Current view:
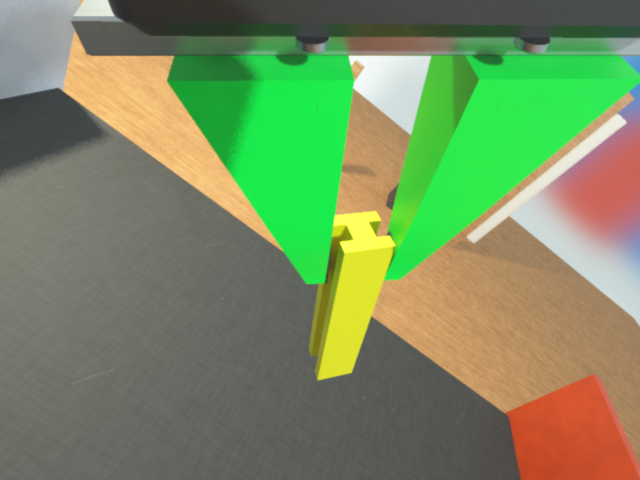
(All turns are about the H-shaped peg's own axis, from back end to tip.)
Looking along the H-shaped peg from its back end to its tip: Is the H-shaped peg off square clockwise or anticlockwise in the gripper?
Anticlockwise
